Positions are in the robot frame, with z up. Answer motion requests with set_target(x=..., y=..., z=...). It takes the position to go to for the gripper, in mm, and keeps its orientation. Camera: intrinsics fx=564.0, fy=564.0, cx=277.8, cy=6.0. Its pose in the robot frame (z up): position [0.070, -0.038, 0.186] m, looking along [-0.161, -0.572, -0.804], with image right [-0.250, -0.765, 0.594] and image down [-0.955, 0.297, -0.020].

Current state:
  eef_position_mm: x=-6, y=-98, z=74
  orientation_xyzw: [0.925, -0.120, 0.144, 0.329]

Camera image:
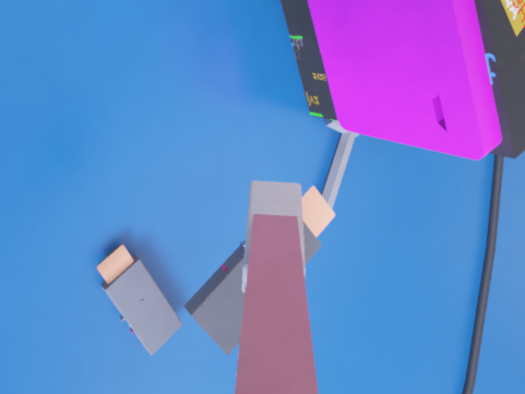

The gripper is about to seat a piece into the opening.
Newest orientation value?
[0.925, -0.120, 0.144, 0.329]
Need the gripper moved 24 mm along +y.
set_target(x=-6, y=-74, z=74)
